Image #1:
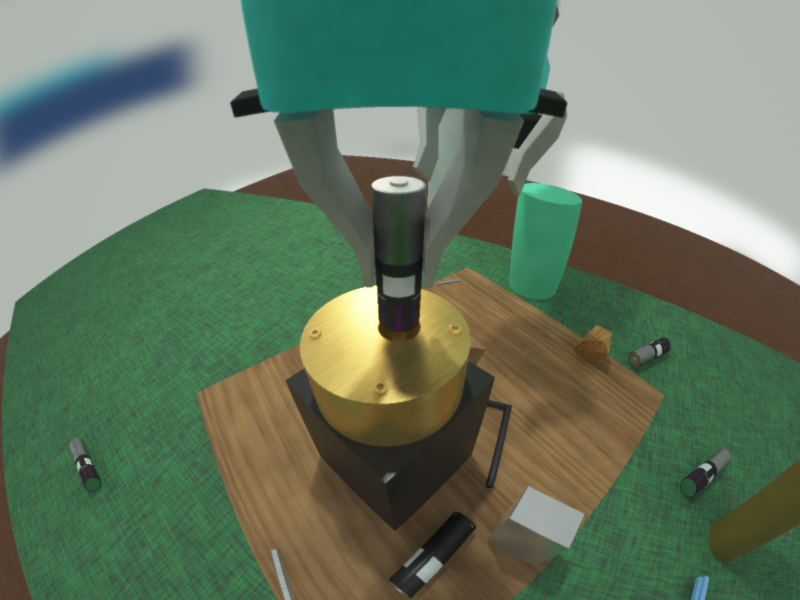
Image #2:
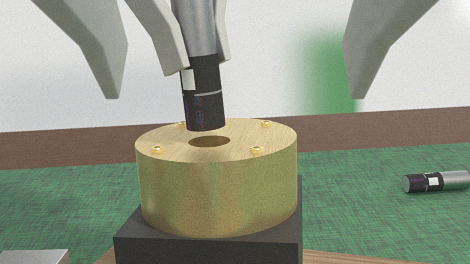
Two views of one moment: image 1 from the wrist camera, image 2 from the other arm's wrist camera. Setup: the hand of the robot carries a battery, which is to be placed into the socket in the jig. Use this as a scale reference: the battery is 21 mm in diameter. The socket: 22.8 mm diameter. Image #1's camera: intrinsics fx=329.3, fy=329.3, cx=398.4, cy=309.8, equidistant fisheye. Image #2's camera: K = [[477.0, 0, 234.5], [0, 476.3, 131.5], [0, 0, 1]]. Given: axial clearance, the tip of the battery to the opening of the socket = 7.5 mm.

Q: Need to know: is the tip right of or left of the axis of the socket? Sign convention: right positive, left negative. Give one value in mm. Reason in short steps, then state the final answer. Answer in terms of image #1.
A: Tip at (398, 318), socket at (399, 326)
Gap along the axis ≈ 7.5 mm
Pushed straight in, it lands at (399, 329)
Its miss has a component of 0.1 px right
Scale that way ≈ 1.91 px/mm
Offset = 0.1 / 1.91 = 0.1 mm
Final answer: 0.1
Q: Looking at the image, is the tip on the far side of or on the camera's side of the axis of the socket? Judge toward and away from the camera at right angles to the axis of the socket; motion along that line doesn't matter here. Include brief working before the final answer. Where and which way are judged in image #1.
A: Image #1: tip at (398, 318), socket at (399, 326)
Image #2: tip at (206, 127), socket at (209, 141)
Let g be the gap along the axis, d the offset away from image #1's camera, and s the offset to the right in image #1
s ≈ 0.0 mm
In image #1 it looks 4.2 mm out along the axis: 0.75 g + 0.66 d = 4.2
In image #2 it looks 7.6 mm out along the axis: 0.96 g - 0.23 d - 0.15 s = 7.6
Solving: g = 7.4 mm, d = -2.1 mm
Final answer: camera's side
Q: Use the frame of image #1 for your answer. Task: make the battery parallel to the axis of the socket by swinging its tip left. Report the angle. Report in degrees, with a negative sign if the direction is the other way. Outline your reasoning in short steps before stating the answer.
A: Tip at (398, 318)
50 mm back along its center line: (398, 229)
If it were straight, that would be at (395, 226)
The difference has a component of 3.7 px right
At about 2.4 px/mm, that's 3.7 / 2.4 = 1.5 mm
Its rear end leans asin(1.5 / 50) = 2° that way, so its tip points left
Final answer: -2
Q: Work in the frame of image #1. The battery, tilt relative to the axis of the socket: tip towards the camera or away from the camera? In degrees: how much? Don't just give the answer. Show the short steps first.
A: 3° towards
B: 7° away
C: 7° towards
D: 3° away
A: If it were straight, the battery would be seen about 50° from end-on
It's seen about 47° from end-on
Its rear end leans 50 - 47 = 3° towards the camera, so its tip points away from the camera
Final answer: D
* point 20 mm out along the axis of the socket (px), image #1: (397, 295)
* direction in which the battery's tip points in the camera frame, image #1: [0.00, 0.75, 0.66]
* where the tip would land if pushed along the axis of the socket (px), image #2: (207, 140)
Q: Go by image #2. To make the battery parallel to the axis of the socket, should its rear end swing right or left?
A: right
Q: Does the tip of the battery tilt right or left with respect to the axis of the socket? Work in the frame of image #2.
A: right
